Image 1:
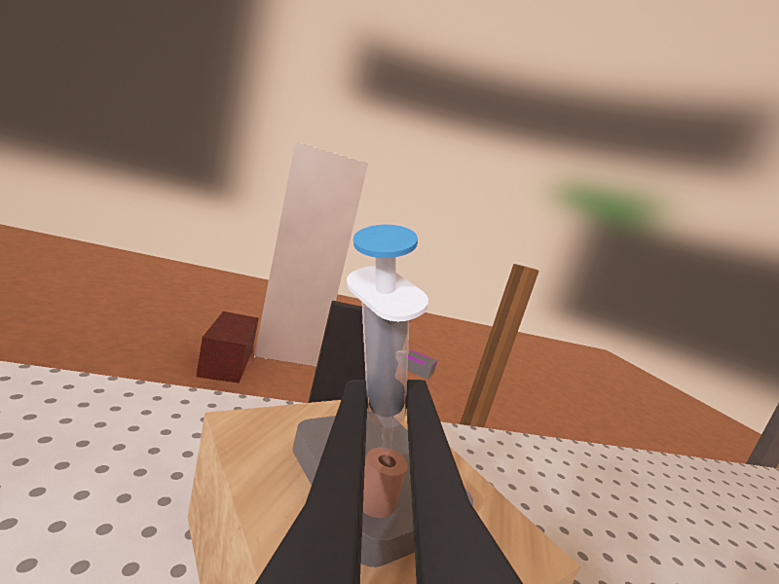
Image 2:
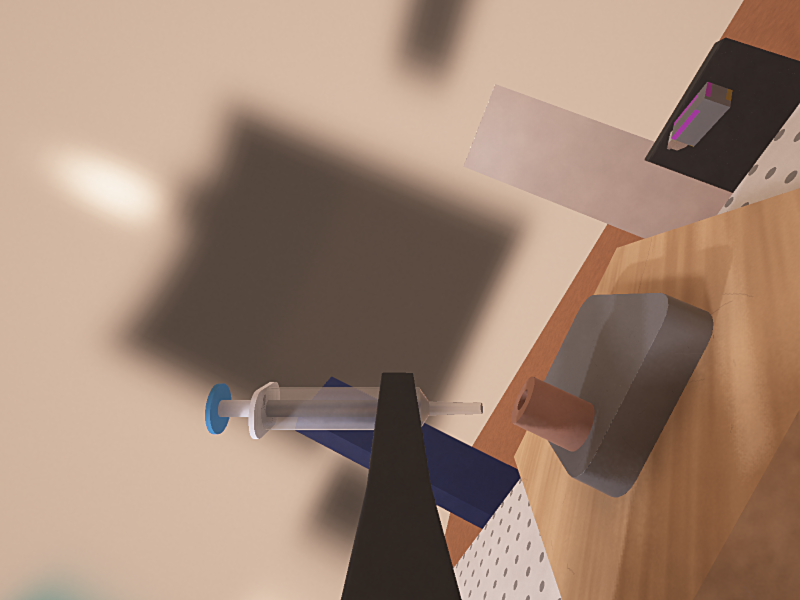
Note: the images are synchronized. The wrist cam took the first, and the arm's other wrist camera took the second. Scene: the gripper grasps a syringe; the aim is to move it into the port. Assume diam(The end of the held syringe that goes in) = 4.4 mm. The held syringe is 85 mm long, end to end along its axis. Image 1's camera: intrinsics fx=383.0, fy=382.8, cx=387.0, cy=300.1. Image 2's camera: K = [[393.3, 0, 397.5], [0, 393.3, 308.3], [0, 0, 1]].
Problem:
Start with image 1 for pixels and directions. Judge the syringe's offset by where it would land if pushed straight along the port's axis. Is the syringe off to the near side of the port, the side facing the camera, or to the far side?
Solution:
near

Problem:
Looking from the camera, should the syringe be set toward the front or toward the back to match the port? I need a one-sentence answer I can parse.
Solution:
It should be set toward the back.

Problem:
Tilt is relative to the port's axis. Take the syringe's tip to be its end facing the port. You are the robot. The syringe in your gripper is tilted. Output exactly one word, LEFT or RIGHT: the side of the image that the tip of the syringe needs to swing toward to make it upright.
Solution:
LEFT

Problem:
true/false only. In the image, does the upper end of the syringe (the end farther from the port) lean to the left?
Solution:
true

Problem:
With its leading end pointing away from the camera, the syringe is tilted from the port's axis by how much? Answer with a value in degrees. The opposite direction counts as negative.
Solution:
24

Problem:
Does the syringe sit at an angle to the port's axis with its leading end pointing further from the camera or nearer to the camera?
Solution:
Further
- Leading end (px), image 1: (387, 447)
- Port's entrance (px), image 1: (387, 460)
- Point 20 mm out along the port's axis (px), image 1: (400, 417)
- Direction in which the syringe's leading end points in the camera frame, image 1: [0.00, 0.82, 0.57]
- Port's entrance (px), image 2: (522, 399)
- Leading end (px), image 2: (481, 408)
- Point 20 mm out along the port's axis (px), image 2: (466, 373)
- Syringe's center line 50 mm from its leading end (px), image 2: (326, 408)
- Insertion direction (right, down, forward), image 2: [0.90, 0.41, -0.13]
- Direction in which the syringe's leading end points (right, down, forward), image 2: [1.00, 0.00, 0.01]
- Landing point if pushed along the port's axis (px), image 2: (515, 424)
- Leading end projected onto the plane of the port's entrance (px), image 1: (379, 473)
